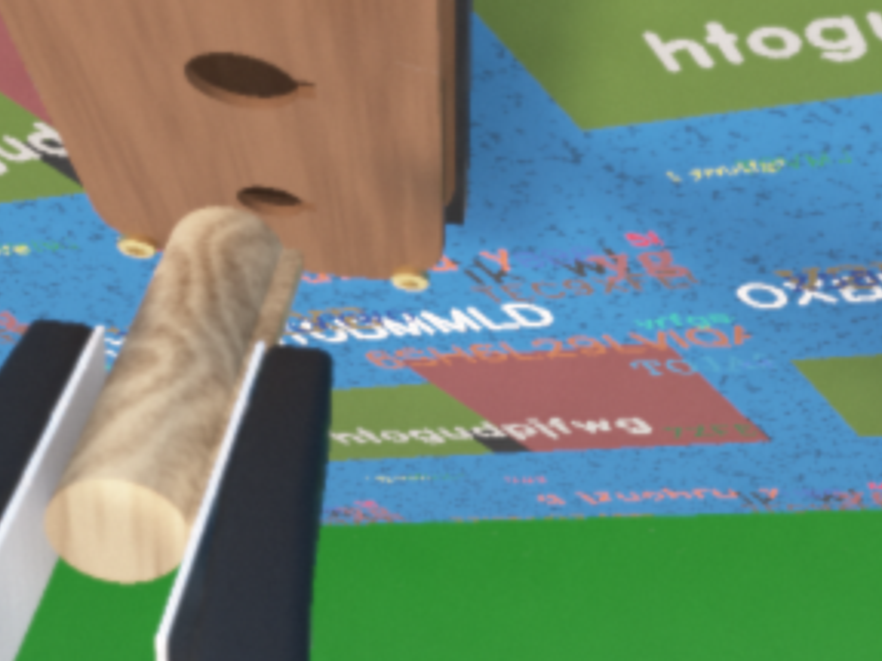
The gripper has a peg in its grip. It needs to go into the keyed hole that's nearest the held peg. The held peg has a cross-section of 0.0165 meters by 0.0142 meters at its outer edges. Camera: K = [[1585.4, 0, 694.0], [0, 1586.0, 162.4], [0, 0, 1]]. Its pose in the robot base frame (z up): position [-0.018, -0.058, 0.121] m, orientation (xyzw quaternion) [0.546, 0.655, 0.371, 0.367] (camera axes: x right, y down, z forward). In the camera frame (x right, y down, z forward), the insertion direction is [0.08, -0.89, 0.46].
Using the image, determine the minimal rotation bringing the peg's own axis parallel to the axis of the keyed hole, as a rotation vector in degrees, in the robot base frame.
[1, 31, 0]
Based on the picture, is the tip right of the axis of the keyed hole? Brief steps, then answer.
Tip at (227, 253), keyed hole at (241, 81)
Gap along the axis ≈ 25.4 mm
Pushed straight in, it lands at (267, 79)
Its miss has a component of 24.7 px right
Scale that way ≈ 7.77 px/mm
Offset = 24.7 / 7.77 = 3.2 mm
=> Yes
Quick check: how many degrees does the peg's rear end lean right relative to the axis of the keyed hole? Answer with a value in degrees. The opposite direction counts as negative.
-6
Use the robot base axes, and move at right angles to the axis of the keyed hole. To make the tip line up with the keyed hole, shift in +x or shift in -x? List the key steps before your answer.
Move right ≈ -3.2 mm, along [0.21, 0.98, 0.00]
Move away from the camera ≈ 2.3 mm, along [0.98, -0.21, 0.00]
x: -3.2 × 0.21 + 2.3 × 0.98 = 1.6 mm
=> +x
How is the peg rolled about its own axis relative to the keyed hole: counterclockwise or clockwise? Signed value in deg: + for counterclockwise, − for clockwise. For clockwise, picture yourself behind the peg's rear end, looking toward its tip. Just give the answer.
0
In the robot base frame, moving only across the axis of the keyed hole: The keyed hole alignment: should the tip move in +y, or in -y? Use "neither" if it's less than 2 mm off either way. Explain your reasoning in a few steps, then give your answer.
Move right ≈ -3.2 mm, along [0.21, 0.98, 0.00]
Move away from the camera ≈ 2.3 mm, along [0.98, -0.21, 0.00]
y: -3.2 × 0.98 + 2.3 × -0.21 = -3.6 mm
=> -y
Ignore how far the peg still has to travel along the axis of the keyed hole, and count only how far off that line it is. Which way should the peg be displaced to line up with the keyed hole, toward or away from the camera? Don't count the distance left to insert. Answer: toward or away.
away
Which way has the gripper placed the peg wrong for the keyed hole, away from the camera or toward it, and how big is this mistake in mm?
Toward the camera, 2.3 mm.
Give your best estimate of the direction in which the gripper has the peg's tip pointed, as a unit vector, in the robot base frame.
[0.52, -0.01, -0.86]
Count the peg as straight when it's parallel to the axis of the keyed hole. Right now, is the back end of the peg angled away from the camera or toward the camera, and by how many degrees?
Toward the camera, 31 degrees
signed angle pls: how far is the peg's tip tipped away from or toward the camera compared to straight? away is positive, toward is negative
+31°
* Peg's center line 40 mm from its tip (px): (139, 475)
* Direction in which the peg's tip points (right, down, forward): [-0.02, -0.53, 0.85]
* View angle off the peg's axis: 38°
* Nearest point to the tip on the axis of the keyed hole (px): (200, 255)
